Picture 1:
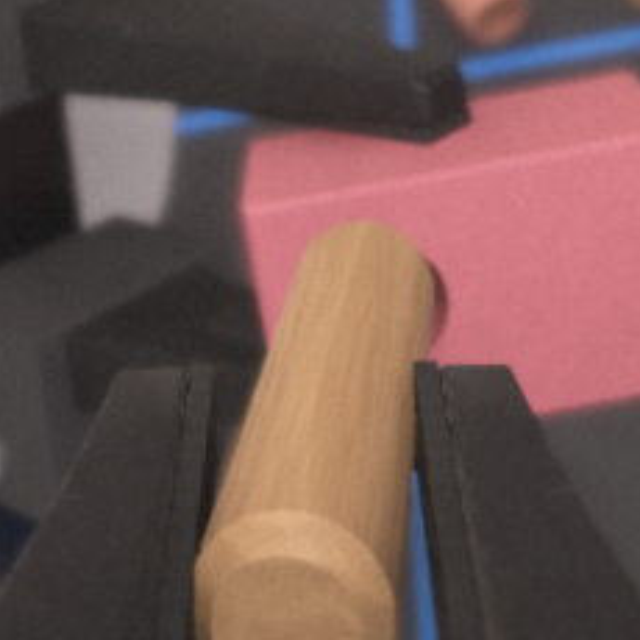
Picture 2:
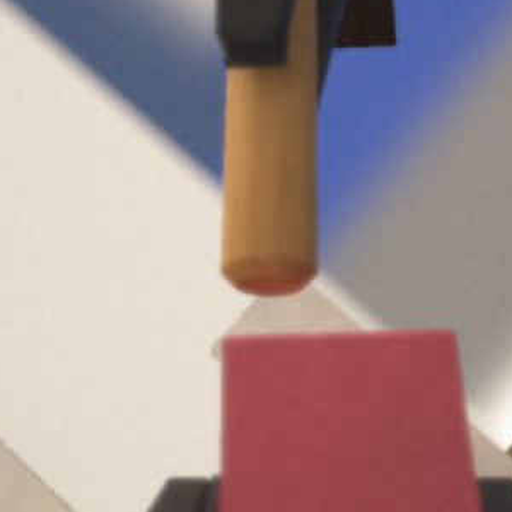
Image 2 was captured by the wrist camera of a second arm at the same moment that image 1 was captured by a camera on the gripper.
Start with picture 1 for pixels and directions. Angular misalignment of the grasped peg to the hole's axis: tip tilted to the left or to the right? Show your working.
Tip at [366, 281]
30 mm back along its center line: [301, 562]
If it were straight, that would be at [393, 527]
The difference has a component of 95.9 px to the left
At about 23.51 px/mm, that's 95.9 / 23.51 = 4.1 mm
Its rear end leans asin(4.1 / 30) = 8° that way, so its tip points to the right
=> Right

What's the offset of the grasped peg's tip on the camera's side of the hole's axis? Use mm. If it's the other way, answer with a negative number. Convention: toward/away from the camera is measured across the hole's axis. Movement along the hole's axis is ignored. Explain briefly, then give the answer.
Picture 1: tip at [366, 281], hole at [383, 306]
Picture 2: tip at [269, 286], hole at [324, 368]
Let g be the gap along the axis, d the offset away from picture 1's camera, and s the offset to the right in picture 1
s ≈ -0.9 mm
In picture 1 it looks -1.6 mm out along the axis: 0.35 g + 0.94 d + 0.01 s = -1.6
In picture 2 it looks 7.2 mm out along the axis: 0.94 g - 0.35 s = 7.2
Solving: g = 7.3 mm, d = -4.4 mm
=> +4.4
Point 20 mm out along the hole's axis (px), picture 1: [402, 441]
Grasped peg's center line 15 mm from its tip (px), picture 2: [271, 131]
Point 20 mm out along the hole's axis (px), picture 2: [314, 165]
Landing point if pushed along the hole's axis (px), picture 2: [270, 367]
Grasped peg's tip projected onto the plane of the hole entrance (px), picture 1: [362, 243]

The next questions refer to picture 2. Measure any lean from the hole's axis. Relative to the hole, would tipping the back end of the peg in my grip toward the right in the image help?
No

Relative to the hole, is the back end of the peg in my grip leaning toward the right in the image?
Yes
